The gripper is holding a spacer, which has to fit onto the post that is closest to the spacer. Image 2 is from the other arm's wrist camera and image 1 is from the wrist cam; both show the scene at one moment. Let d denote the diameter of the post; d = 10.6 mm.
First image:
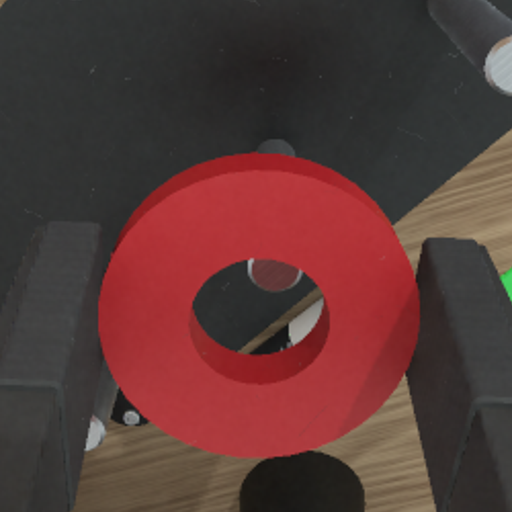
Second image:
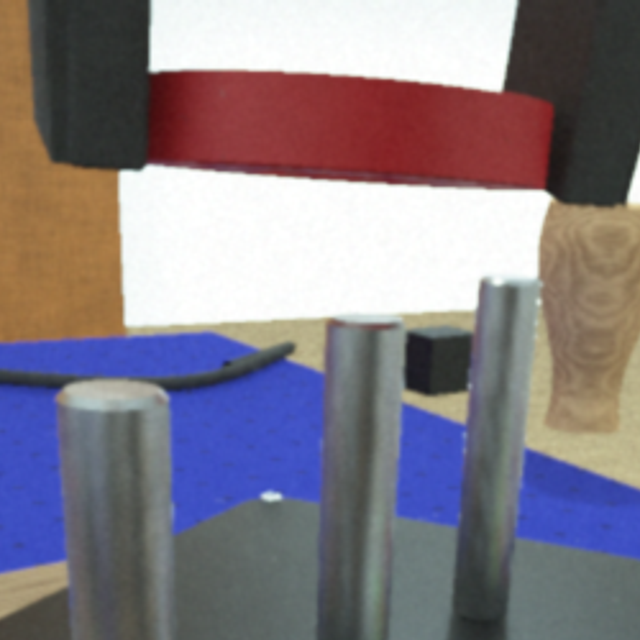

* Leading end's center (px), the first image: (257, 296)
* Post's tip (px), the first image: (275, 269)
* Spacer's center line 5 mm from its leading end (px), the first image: (258, 310)
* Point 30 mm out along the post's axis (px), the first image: (275, 362)
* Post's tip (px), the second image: (365, 317)
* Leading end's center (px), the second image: (339, 178)
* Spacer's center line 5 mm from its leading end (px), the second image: (341, 133)
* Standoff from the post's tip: 16.1 mm
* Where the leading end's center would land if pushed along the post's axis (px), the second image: (335, 313)
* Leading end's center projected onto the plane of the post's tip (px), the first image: (259, 252)
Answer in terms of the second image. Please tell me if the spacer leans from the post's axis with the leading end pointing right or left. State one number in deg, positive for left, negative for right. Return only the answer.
1.2
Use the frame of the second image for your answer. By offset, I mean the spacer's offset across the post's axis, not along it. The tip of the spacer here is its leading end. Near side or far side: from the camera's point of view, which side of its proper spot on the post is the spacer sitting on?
Far side
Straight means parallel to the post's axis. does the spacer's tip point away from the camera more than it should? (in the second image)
no
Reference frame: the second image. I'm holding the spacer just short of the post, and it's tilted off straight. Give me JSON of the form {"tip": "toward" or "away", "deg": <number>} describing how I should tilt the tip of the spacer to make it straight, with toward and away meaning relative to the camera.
{"tip": "away", "deg": 4.5}
